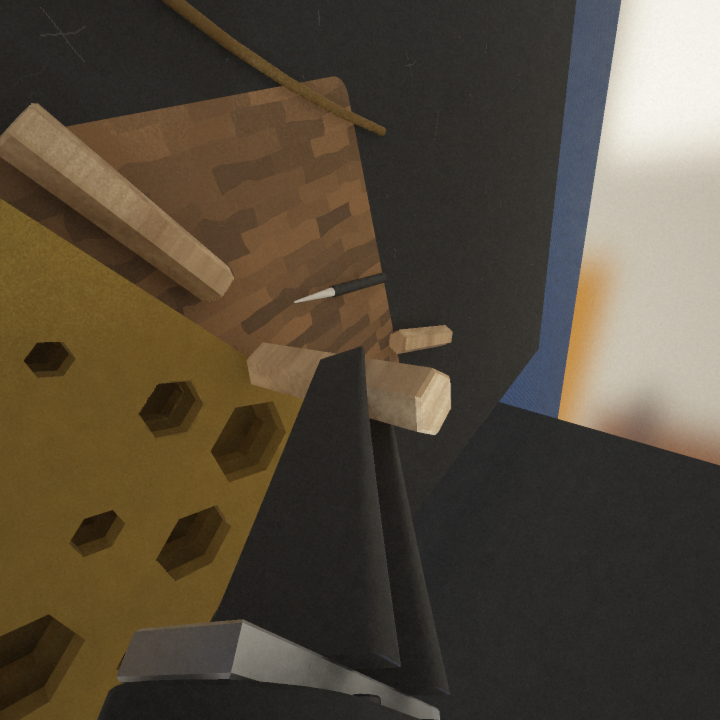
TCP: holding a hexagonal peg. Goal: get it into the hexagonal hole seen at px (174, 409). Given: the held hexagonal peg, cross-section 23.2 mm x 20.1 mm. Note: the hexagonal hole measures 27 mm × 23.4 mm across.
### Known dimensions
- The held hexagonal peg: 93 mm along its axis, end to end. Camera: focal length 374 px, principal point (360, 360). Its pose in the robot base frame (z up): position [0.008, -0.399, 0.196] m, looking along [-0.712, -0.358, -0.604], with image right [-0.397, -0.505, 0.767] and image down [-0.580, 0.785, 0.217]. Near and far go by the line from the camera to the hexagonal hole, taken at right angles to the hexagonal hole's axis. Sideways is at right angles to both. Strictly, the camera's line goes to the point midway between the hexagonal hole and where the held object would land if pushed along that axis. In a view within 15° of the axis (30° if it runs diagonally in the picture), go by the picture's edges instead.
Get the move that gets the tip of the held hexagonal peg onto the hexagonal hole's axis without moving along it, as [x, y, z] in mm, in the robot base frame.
[17.4, 38.6, 0.0]
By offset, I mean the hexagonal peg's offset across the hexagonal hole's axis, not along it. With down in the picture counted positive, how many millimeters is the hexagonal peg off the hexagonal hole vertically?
-34.6 mm
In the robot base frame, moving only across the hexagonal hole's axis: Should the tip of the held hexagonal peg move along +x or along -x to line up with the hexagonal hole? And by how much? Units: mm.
17.4 mm +x
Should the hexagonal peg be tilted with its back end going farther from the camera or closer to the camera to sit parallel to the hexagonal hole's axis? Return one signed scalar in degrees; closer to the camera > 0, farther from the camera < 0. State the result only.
-5
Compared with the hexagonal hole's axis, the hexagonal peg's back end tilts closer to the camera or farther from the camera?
closer
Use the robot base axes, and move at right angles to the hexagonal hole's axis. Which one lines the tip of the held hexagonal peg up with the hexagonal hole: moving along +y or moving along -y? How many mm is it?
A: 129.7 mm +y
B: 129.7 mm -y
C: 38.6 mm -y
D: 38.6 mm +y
D
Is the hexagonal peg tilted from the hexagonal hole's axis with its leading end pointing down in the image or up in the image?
down
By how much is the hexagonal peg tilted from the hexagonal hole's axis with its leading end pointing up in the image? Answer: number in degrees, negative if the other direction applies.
-4
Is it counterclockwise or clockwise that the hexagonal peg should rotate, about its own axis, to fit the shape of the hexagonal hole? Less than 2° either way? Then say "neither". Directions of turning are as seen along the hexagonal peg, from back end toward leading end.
counterclockwise
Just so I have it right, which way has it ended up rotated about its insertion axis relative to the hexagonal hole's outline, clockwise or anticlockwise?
Clockwise
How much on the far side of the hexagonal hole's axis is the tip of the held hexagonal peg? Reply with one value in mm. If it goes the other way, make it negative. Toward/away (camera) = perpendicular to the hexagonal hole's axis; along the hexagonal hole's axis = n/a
24.4
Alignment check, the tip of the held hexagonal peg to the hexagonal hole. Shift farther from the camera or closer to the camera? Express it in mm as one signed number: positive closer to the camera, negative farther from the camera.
24.4
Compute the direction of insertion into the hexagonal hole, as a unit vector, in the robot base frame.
[0.00, 0.00, -1.00]
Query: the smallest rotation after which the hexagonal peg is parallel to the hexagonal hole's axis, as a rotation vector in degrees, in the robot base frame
[-3, -6, 0]
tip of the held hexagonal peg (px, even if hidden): (265, 365)
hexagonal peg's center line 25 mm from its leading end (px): (299, 373)
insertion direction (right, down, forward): [-0.77, -0.22, 0.60]
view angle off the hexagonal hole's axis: 32°
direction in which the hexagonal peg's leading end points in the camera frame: [-0.75, -0.12, 0.65]
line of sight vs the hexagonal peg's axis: 35°
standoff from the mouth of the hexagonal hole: 9.3 mm
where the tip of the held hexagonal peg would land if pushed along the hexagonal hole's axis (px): (253, 361)
